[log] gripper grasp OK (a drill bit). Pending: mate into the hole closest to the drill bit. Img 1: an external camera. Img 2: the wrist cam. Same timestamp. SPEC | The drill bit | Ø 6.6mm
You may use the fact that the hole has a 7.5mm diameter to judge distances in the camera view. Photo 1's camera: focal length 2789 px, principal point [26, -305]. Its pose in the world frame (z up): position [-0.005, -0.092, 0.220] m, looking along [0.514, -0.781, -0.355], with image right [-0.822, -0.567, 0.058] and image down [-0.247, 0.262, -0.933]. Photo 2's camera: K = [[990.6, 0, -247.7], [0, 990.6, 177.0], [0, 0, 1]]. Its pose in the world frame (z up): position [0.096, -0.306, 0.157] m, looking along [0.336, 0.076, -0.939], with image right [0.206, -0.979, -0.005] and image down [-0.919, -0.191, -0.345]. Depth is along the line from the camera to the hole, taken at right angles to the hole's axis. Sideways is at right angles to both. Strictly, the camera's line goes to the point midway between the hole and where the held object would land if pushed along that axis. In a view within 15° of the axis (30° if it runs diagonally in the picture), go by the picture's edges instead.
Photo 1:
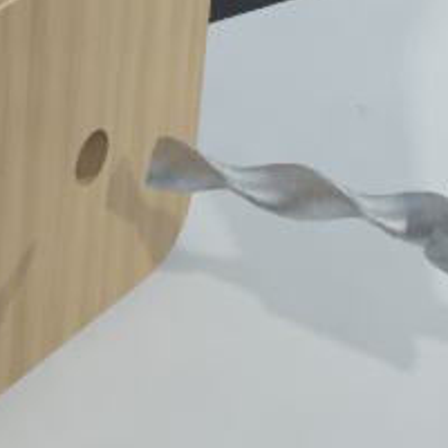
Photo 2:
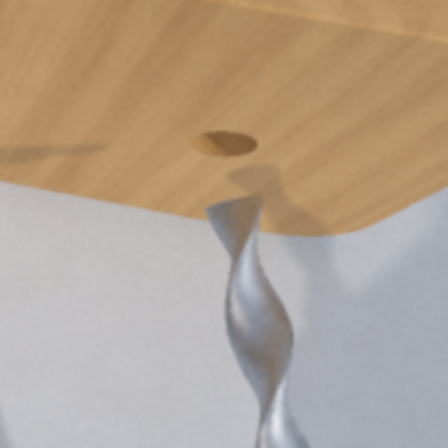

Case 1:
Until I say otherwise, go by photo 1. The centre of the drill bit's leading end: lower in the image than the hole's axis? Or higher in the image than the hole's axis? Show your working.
Leading end at [153, 161], hole at [92, 157]
Gap along the axis ≈ 8.6 mm
Pushed straight in, it lands at [95, 138]
Its miss has a component of 19.4 px up in the image
Scale that way ≈ 8.14 px/mm
Offset = 19.4 / 8.14 = 2.4 mm
=> Higher

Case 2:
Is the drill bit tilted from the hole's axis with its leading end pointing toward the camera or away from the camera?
Toward

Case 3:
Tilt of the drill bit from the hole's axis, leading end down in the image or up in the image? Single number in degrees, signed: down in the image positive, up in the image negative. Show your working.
Leading end at [153, 161]
30 mm back along its center line: [391, 212]
If it were straight, that would be at [370, 246]
The difference has a component of 40.0 px up in the image
At about 8.57 px/mm, that's 40.0 / 8.57 = 4.7 mm
Its tail end leans asin(4.7 / 30) = 9° that way, so its leading end points down in the image
=> +9
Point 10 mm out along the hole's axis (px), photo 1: [160, 185]
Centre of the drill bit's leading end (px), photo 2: [233, 203]
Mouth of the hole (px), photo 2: [223, 144]
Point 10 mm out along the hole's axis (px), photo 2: [219, 220]
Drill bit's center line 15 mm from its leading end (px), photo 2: [259, 328]
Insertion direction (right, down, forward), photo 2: [0.21, -0.92, 0.34]
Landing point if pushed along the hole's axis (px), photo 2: [236, 136]
